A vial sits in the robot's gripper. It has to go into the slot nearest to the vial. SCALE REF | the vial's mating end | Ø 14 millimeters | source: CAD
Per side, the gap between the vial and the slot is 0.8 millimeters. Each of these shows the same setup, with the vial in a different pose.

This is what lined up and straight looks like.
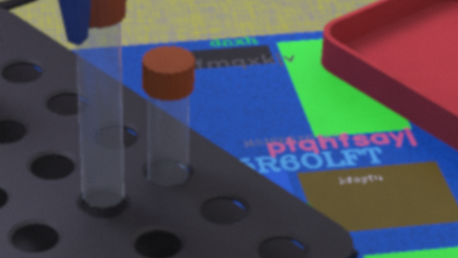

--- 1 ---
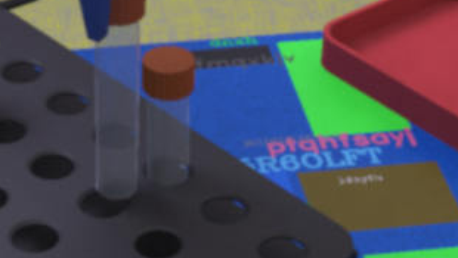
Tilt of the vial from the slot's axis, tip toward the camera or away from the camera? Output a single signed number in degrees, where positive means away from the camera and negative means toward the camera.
2

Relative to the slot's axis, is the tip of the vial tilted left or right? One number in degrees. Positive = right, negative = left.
-1
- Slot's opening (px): [103, 202]
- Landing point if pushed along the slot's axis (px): [116, 189]
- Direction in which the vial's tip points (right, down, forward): [-0.02, 0.72, 0.70]
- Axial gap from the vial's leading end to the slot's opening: 0.4 mm

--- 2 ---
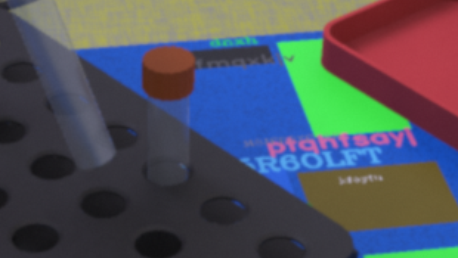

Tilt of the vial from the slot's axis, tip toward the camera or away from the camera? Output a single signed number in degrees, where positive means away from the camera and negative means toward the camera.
-11

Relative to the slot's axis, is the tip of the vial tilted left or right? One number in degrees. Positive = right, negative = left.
19
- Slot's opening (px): [103, 202]
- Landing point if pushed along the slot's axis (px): [98, 192]
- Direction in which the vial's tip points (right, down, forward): [0.34, 0.79, 0.51]
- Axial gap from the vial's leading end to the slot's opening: 13.2 mm

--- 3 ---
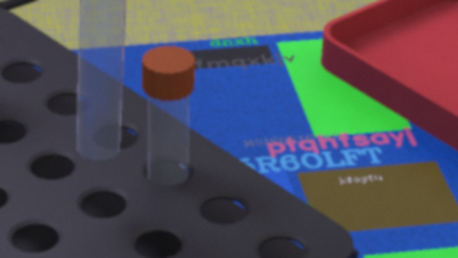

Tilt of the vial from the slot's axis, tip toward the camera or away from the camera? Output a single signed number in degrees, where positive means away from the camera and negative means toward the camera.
-2

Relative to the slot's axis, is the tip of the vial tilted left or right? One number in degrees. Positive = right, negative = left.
-3
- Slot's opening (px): [103, 202]
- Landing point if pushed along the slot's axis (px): [100, 212]
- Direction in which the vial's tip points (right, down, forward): [-0.05, 0.77, 0.64]
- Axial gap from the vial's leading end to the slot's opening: 24.9 mm

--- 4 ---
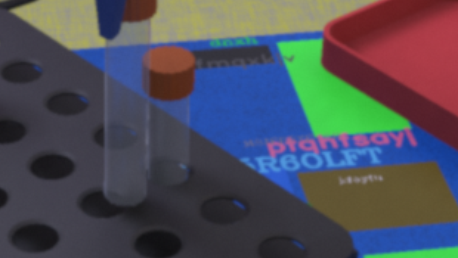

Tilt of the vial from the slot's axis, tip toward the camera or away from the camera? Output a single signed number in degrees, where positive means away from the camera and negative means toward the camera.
-2

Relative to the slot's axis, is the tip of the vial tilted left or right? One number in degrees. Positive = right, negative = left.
-2
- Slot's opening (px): [103, 202]
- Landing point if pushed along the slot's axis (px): [125, 202]
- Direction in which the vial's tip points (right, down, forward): [-0.03, 0.76, 0.65]
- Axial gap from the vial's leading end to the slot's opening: 2.4 mm

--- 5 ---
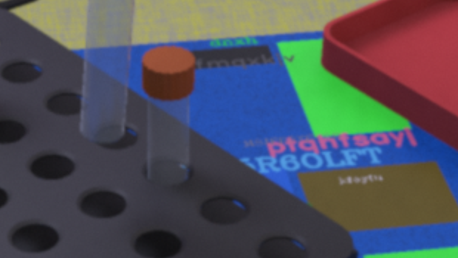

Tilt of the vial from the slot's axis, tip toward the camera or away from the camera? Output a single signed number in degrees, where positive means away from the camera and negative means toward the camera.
-3

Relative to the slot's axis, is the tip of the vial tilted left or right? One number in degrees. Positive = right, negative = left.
-5
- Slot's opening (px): [103, 202]
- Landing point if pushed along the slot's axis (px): [104, 206]
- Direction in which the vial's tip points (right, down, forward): [-0.08, 0.77, 0.63]
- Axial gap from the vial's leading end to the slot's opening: 29.3 mm

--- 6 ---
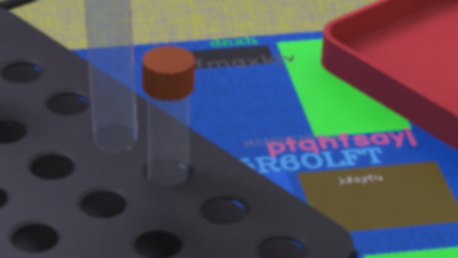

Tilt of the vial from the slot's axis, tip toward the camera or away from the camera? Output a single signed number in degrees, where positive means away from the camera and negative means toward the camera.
1

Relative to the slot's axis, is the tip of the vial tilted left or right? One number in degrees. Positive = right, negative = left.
2
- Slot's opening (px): [103, 202]
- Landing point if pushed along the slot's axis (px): [117, 206]
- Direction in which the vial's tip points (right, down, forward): [0.03, 0.73, 0.68]
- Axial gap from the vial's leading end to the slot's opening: 26.5 mm

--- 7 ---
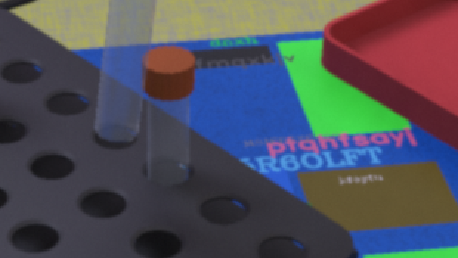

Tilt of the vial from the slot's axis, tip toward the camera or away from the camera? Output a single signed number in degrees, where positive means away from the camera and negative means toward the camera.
-4

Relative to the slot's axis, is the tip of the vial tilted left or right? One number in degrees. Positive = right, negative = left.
-8
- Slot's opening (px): [103, 202]
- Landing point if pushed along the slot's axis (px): [117, 206]
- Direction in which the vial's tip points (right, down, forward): [-0.13, 0.78, 0.61]
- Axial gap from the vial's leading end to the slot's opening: 29.6 mm
